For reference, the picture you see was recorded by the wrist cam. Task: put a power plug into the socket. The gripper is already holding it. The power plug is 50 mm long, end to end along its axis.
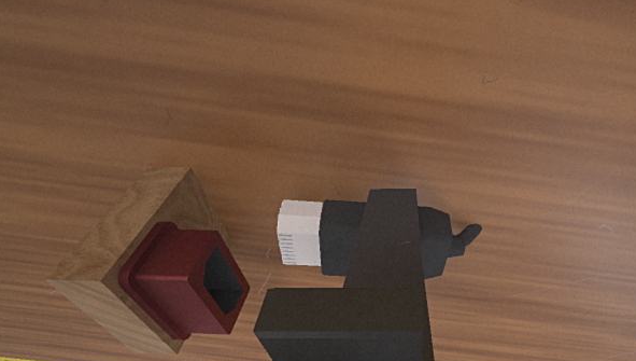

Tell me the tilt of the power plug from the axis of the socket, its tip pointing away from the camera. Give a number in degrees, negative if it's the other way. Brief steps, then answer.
If it were straight, the power plug would be seen about 67° from end-on
It's seen about 78° from end-on
Its back end leans 78 - 67 = 11° away from the camera, so its tip points towards the camera
=> -11
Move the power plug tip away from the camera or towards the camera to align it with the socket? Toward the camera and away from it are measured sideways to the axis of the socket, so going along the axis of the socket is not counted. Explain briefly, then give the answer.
Tip at [283, 236], socket at [223, 284]
Gap along the axis ≈ 11.7 mm
Pushed straight in, it lands at [246, 235]
Its miss has a component of 20.0 px away from the camera
Scale that way ≈ 1.83 px/mm
Offset = 20.0 / 1.83 = 10.9 mm
=> Towards
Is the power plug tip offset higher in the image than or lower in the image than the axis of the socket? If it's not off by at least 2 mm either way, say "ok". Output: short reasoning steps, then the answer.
Tip at [283, 236], socket at [223, 284]
Gap along the axis ≈ 11.7 mm
Pushed straight in, it lands at [246, 235]
Its miss has a component of 49.7 px up in the image
Scale that way ≈ 3.45 px/mm
Offset = 49.7 / 3.45 = 14.4 mm
=> Higher
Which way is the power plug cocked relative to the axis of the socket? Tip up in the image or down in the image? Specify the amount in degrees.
Up, 1°
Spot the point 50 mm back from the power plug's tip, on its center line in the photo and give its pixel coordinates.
[443, 245]
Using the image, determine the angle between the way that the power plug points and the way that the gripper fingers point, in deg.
93°
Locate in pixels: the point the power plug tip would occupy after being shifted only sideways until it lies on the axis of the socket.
[264, 285]
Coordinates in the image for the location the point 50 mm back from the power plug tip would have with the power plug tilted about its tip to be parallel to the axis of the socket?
[447, 239]
